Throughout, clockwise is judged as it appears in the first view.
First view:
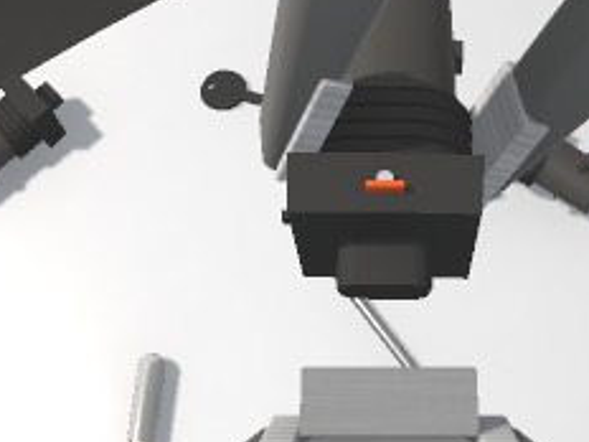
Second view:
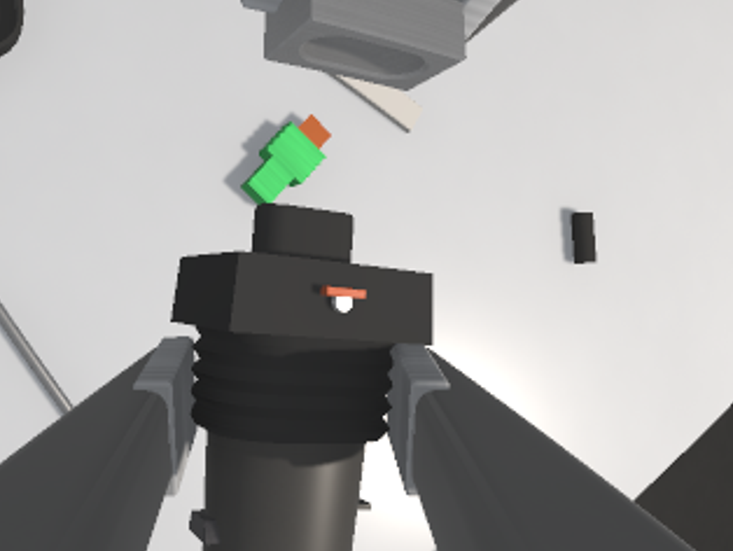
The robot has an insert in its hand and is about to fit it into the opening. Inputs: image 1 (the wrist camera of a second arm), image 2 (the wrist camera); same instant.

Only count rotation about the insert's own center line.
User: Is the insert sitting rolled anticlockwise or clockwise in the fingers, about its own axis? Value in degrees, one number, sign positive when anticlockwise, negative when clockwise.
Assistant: 25
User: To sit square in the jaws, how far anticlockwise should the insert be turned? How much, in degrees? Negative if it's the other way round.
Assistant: -25
